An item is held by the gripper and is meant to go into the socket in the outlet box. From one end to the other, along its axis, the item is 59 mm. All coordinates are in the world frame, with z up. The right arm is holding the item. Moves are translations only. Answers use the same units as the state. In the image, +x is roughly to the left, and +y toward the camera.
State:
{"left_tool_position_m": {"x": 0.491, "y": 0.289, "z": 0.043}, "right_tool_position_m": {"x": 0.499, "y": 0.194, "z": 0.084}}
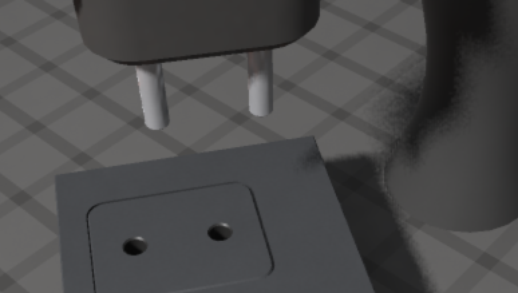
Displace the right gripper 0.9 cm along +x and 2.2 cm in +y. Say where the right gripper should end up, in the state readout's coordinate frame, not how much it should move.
{"x": 0.508, "y": 0.216, "z": 0.084}
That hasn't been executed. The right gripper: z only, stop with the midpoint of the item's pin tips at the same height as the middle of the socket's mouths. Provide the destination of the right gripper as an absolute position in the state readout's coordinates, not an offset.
{"x": 0.499, "y": 0.194, "z": 0.049}
